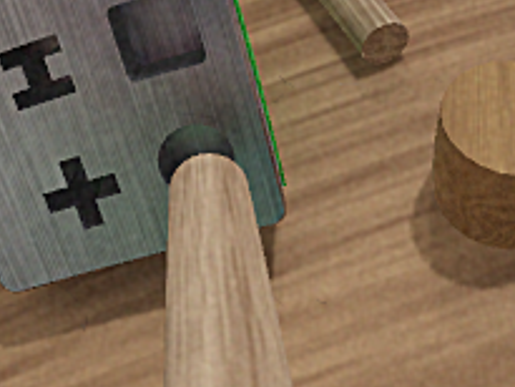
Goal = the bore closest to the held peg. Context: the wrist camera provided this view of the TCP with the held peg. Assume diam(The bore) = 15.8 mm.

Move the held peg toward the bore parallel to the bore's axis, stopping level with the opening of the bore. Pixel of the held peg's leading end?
(211, 149)
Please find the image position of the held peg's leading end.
(208, 190)
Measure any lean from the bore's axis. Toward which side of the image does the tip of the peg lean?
Left
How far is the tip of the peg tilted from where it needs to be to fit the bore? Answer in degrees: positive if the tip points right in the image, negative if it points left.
-3°
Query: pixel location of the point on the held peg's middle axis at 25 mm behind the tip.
(214, 249)
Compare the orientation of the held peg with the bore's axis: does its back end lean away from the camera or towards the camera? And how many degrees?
0°
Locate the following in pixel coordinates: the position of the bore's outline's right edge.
(235, 164)
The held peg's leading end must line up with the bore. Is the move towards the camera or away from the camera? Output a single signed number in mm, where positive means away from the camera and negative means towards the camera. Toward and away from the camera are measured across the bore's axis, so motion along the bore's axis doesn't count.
2.9
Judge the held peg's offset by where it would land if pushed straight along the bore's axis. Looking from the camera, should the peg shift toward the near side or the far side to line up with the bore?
Far side
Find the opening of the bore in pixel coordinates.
(196, 161)
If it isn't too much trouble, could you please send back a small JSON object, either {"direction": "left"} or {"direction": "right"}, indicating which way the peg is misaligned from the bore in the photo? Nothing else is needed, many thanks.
{"direction": "right"}
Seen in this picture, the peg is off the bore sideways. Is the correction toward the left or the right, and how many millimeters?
Toward the left, 2.8 mm
